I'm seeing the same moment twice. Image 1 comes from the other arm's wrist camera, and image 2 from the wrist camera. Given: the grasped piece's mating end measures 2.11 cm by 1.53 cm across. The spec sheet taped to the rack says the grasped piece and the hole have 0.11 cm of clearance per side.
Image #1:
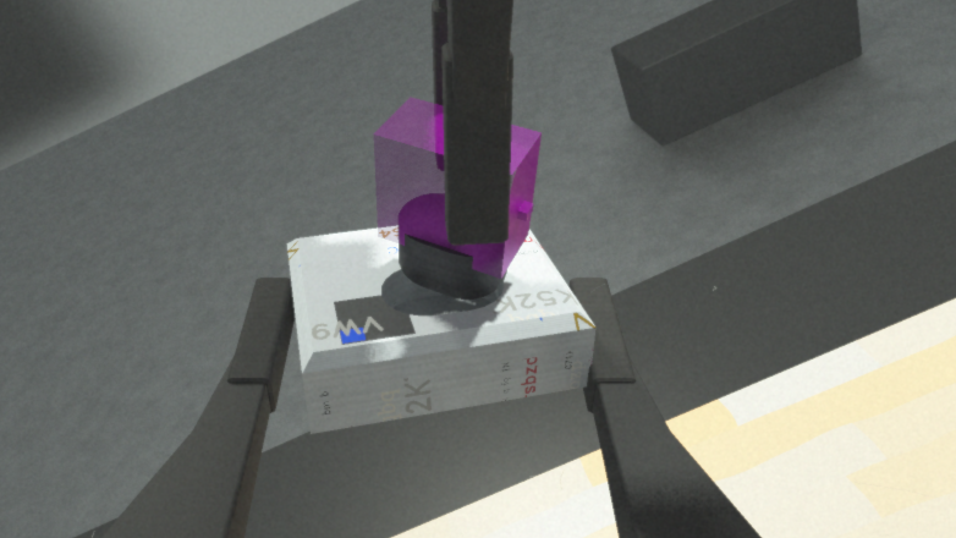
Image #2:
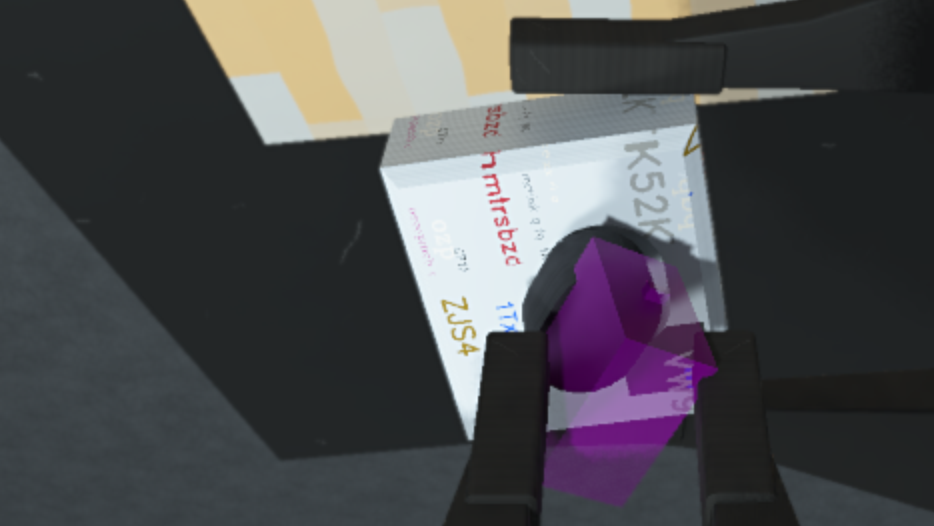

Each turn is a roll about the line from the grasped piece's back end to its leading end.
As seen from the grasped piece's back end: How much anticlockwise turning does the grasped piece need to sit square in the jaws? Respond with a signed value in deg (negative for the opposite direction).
29.4
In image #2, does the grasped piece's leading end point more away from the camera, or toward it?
Away
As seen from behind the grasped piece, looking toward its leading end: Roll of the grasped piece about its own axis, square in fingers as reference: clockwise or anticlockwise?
Clockwise
